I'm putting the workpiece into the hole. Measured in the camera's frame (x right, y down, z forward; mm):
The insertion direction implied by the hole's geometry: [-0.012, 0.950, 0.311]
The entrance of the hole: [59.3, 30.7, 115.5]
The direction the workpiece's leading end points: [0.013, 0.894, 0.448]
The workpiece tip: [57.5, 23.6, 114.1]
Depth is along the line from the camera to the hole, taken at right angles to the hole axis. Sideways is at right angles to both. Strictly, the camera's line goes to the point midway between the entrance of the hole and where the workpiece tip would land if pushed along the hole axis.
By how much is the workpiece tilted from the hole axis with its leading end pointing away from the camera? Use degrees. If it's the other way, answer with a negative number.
8
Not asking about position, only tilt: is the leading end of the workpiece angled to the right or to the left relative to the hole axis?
Left
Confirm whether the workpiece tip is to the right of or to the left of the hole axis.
Left
